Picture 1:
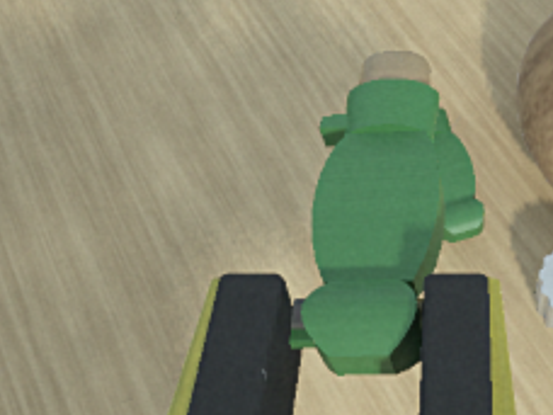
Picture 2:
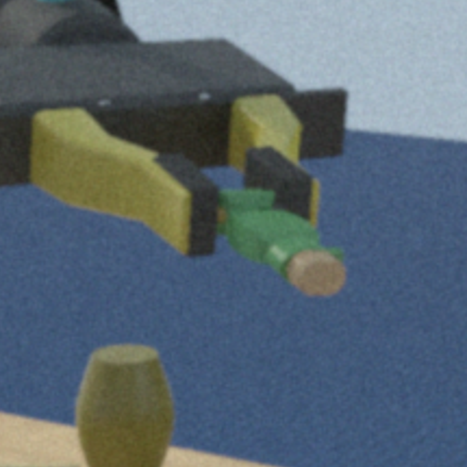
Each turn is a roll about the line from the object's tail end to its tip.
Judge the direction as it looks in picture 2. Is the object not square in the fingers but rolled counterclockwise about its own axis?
No
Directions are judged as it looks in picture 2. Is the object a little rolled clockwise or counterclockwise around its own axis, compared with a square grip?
Clockwise
